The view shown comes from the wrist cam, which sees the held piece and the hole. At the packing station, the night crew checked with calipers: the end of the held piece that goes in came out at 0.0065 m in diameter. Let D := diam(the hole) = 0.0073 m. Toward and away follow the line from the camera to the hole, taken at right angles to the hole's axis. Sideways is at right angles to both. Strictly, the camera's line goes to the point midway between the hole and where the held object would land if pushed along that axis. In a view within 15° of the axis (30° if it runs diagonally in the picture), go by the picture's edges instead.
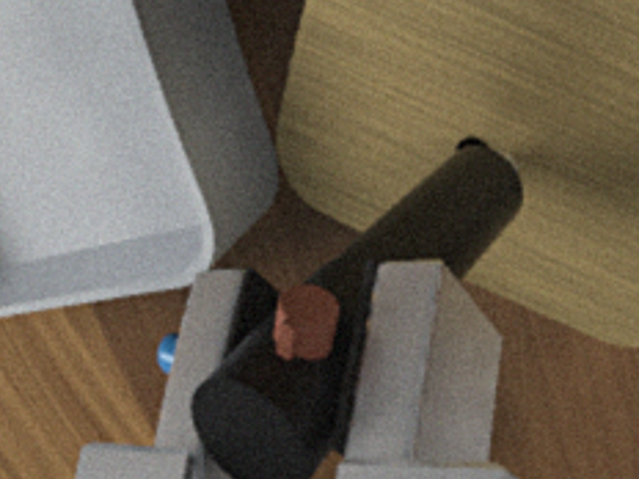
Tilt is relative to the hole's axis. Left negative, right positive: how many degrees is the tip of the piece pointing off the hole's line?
5°
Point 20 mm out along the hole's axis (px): (432, 206)
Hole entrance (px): (473, 155)
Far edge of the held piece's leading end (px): (492, 180)
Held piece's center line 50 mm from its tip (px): (362, 311)
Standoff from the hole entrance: 2.6 mm
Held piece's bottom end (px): (502, 168)
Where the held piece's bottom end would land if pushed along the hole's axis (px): (506, 162)
